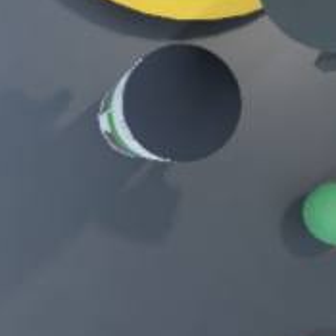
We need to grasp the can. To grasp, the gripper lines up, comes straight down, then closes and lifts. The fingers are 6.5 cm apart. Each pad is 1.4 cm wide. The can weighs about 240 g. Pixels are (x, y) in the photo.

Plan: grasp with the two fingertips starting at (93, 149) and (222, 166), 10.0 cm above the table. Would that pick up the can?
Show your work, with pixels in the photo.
Way in: clear.
The fingers overlap it by 3.4 cm from their tips.
They meet a corner or a slope.
That's too steep for friction to hold.
Answer: No
